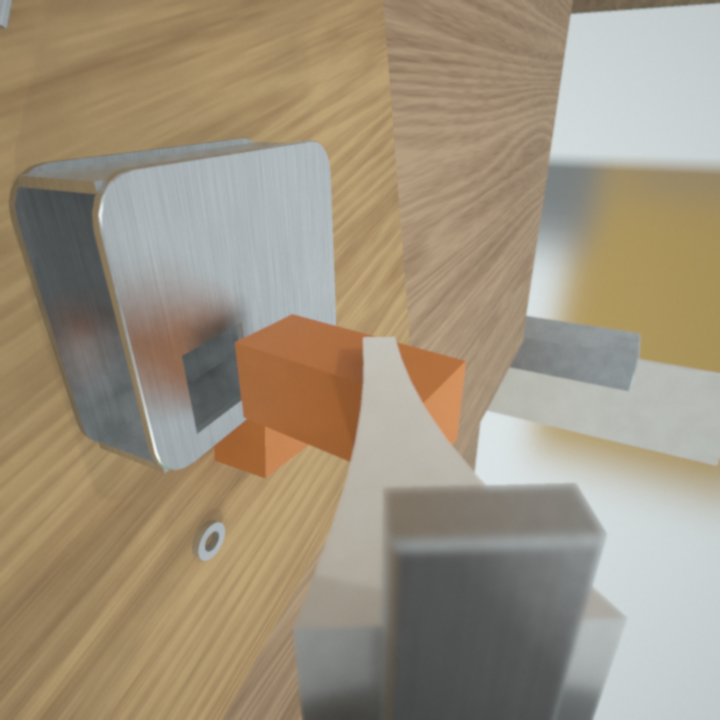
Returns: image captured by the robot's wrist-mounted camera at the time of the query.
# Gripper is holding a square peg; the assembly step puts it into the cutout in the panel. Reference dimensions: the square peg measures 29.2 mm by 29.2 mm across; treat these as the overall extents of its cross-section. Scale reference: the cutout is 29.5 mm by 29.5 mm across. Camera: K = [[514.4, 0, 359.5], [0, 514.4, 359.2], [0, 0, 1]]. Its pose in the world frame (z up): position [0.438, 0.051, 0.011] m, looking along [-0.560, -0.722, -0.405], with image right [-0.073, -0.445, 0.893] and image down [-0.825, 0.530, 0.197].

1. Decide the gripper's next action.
Tilt the square peg's rear end 4° toward the top of the picture and 4° away from the viewer, pivoting on its leading end. Move the square peg 8.3 mm toward the bottom of the picture and 11.4 mm toward the viewer. Then guide it straight in.

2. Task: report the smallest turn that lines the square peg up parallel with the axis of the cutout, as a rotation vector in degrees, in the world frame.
[6, 0, 0]

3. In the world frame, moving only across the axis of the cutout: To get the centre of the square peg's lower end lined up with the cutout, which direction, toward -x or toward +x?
+x

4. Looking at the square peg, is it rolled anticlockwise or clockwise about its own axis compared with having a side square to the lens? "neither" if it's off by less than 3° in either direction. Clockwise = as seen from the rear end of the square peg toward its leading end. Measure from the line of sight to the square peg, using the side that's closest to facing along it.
anticlockwise

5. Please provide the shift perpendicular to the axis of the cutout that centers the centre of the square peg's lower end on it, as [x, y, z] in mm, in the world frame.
[1.6, 14.0, 0.0]

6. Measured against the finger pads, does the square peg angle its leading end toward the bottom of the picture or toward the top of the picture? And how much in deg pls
up, 1°

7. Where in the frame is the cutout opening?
(220,376)

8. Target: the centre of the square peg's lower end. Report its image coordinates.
(268,364)

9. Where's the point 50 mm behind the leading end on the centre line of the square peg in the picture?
(389,405)

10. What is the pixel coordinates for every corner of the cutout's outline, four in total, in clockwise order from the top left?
(181,355), (241,321), (251,393), (197,434)

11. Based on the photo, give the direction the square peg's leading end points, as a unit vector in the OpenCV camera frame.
[-0.84, -0.25, 0.48]

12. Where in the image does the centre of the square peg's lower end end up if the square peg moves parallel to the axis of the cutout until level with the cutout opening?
(245,358)

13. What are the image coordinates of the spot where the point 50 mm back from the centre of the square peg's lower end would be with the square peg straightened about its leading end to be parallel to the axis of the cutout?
(396,395)

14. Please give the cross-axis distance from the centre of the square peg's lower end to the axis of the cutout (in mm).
14.1 mm
